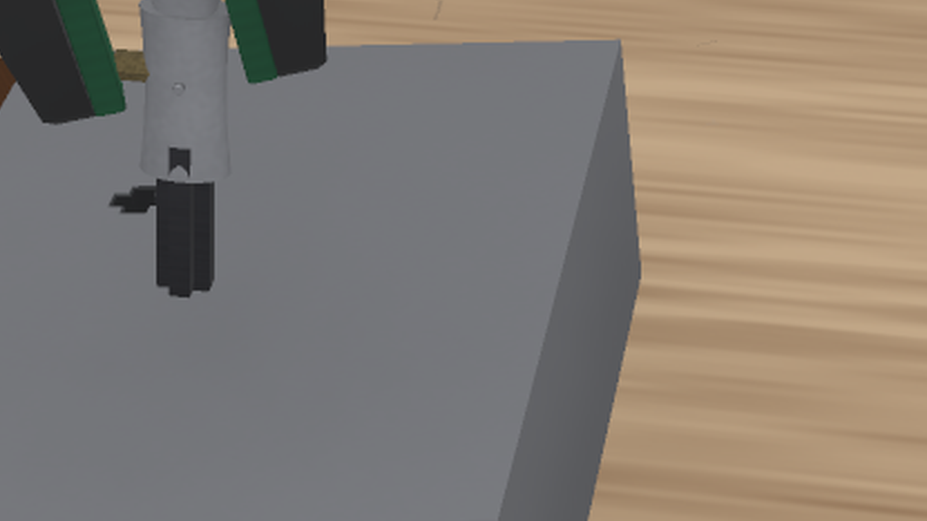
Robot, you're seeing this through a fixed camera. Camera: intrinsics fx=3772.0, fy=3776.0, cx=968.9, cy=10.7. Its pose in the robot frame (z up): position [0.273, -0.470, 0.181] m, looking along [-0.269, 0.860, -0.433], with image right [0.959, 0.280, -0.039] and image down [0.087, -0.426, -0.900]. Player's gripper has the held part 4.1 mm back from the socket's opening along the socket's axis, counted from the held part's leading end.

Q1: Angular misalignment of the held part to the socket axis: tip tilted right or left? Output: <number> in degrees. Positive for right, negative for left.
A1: -7.2

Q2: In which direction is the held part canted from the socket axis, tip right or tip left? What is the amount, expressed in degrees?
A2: Left, 7.2 degrees

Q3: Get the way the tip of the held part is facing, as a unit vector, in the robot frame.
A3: [-0.12, -0.04, -0.99]

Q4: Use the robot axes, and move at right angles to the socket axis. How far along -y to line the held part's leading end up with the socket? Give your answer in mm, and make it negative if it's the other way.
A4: -19.3

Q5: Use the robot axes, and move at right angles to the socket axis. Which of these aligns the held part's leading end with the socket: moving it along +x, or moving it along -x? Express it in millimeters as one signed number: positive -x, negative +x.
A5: +14.9

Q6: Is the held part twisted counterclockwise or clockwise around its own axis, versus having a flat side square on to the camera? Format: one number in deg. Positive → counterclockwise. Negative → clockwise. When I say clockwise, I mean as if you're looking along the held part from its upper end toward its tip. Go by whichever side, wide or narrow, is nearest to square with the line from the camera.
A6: -13.2

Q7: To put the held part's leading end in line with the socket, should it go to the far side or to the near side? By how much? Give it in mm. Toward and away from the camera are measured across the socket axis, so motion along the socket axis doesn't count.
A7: Far side, 24.2 mm

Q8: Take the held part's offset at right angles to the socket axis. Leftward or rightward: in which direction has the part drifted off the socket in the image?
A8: Rightward

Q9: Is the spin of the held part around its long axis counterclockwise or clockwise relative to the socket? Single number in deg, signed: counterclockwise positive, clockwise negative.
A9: -0.9

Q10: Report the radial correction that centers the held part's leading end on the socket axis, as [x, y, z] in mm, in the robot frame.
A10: [-14.9, 19.3, 0.0]

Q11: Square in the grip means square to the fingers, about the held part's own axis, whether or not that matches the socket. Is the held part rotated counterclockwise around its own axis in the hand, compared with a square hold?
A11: No
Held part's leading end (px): (185, 284)
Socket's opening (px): (139, 199)
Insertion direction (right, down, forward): [0.04, 0.90, 0.43]
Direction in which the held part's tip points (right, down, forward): [-0.09, 0.90, 0.43]
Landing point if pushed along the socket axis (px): (192, 327)
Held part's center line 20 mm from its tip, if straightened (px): (153, 66)
